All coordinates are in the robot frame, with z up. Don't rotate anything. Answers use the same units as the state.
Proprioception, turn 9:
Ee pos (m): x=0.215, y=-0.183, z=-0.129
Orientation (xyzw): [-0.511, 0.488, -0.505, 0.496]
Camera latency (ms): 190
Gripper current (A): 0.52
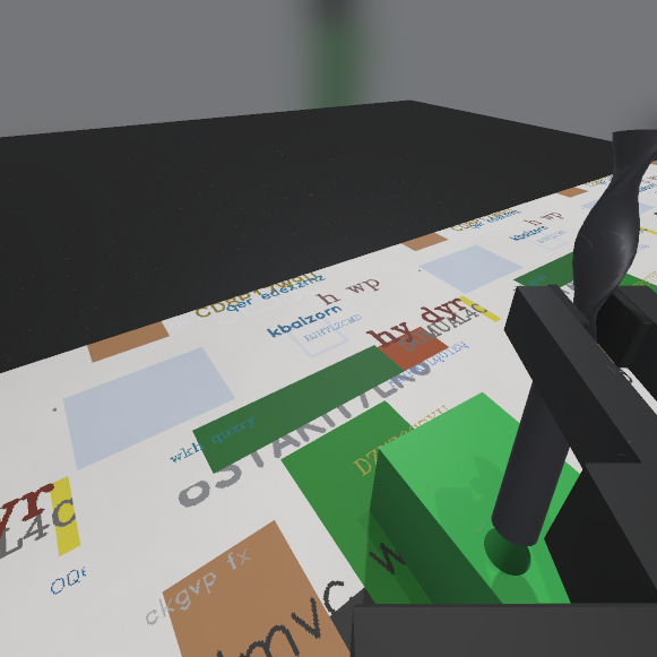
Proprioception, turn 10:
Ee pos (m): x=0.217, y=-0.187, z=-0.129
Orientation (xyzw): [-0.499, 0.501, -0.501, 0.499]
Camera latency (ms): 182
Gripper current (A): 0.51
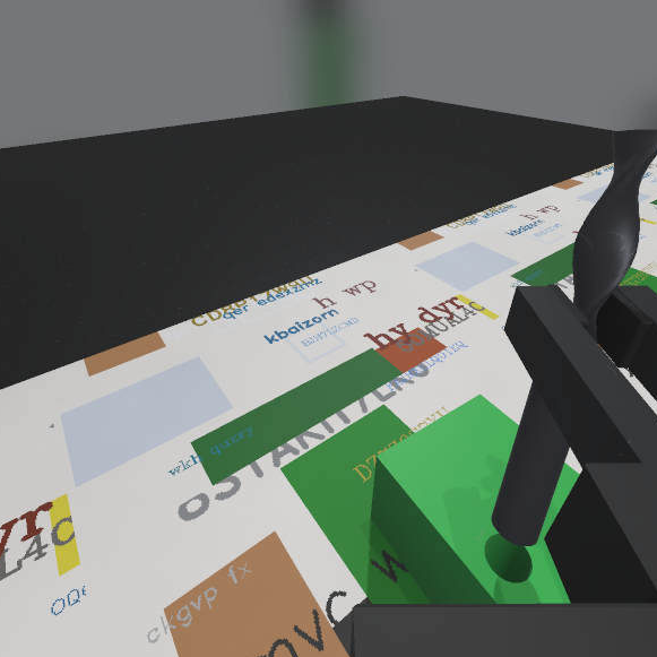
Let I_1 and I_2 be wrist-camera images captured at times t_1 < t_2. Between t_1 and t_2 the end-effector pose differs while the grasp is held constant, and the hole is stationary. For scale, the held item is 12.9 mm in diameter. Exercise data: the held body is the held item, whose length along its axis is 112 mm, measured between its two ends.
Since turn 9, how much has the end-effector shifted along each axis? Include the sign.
x=0.002, y=-0.004, z=0.000
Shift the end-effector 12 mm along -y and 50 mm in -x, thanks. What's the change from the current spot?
x=-0.050, y=-0.012, z=0.000
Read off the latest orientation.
[-0.499, 0.501, -0.501, 0.499]
